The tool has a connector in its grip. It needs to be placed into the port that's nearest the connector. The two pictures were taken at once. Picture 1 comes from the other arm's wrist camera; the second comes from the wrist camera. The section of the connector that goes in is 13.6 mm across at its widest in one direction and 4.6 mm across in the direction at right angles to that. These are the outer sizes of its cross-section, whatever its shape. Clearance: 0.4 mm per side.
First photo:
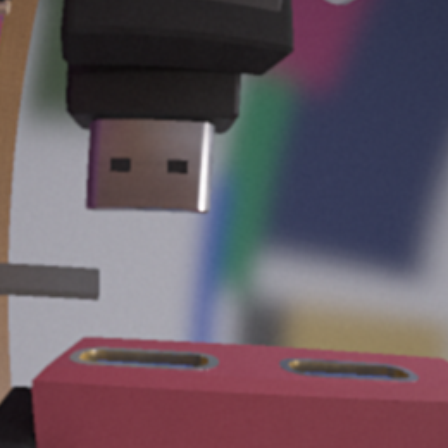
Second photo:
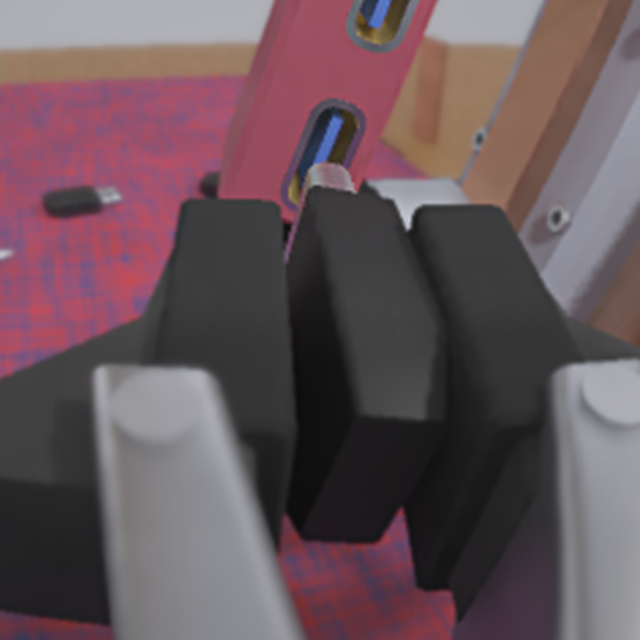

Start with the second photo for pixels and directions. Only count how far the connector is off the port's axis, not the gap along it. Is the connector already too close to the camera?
Yes
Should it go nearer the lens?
No
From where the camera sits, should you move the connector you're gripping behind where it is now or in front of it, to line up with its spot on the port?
Behind
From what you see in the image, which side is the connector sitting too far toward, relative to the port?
The left
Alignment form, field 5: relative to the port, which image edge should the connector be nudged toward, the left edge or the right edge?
Right edge
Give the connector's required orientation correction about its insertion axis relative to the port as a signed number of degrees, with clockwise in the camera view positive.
6°
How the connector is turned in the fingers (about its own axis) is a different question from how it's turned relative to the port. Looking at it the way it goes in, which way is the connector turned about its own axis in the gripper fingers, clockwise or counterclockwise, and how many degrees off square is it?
10° clockwise
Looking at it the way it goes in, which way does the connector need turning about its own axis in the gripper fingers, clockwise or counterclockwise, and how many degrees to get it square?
10° counterclockwise
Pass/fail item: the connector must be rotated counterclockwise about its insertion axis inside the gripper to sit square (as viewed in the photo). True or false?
True
